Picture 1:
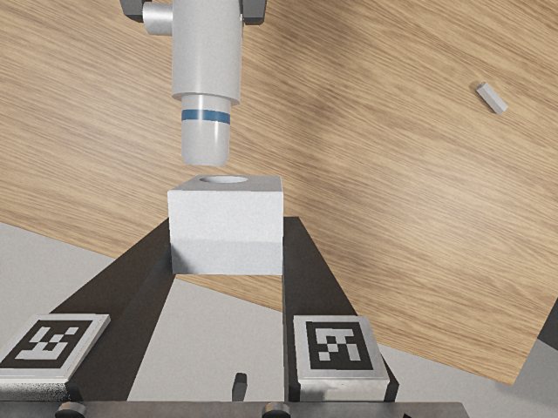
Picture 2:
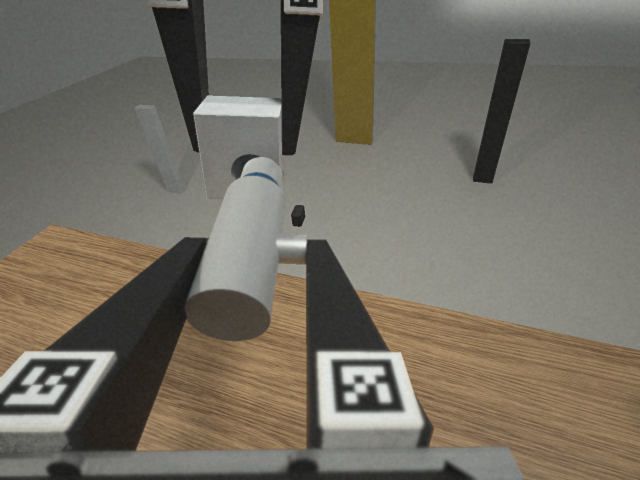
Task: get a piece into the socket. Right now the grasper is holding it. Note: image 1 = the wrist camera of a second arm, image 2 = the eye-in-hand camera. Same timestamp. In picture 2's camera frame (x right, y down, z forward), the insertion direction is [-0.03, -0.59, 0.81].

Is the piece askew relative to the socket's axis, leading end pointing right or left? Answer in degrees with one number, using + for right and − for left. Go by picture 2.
1
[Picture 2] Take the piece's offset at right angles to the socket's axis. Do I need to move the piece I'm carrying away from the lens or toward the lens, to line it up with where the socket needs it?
I need to move it away from the lens.
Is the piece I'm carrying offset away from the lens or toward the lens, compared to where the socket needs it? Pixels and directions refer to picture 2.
It's offset toward the lens.
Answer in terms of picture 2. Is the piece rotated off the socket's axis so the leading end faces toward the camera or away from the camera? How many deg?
toward, 6 deg
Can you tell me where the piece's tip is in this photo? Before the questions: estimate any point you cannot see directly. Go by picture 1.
(205, 165)
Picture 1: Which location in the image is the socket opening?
(224, 179)
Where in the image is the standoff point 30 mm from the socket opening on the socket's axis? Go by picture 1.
(222, 104)
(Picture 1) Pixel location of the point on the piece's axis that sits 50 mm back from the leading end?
(208, 33)
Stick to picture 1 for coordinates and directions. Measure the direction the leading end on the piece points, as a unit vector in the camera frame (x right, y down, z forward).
[-0.05, 0.99, 0.13]
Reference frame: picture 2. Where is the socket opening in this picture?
(251, 173)
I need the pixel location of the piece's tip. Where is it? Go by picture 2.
(263, 171)
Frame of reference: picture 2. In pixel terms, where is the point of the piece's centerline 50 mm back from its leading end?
(246, 240)
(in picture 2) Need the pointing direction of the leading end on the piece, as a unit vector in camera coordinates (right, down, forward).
[0.01, -0.66, 0.75]
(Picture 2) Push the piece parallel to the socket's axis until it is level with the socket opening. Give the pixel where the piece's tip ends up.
(264, 165)
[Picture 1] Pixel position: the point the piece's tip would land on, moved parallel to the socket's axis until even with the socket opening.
(205, 180)
